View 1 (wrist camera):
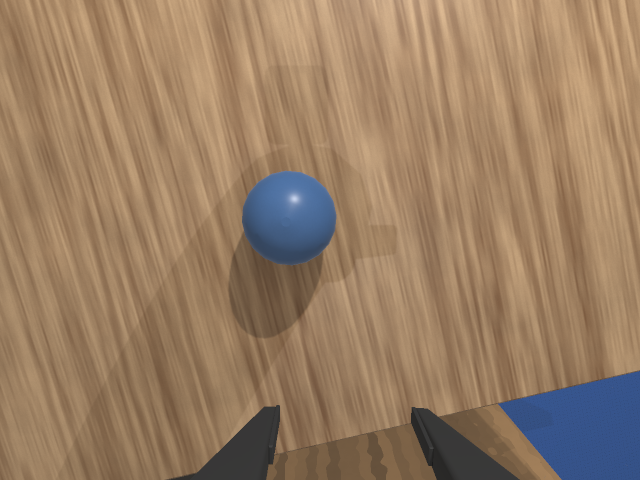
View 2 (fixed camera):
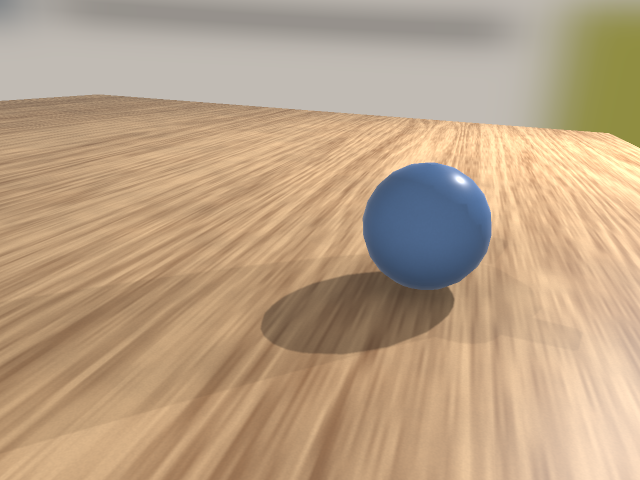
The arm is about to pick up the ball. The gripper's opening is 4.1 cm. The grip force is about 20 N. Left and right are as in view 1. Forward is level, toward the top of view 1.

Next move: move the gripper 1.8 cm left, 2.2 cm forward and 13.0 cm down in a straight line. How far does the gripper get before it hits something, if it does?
All the way
